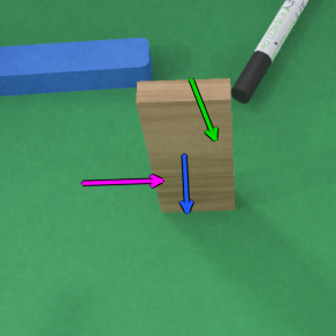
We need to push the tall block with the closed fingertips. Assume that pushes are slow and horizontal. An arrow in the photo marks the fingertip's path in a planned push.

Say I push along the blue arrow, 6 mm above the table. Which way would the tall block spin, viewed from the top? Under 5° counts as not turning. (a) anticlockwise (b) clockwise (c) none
a
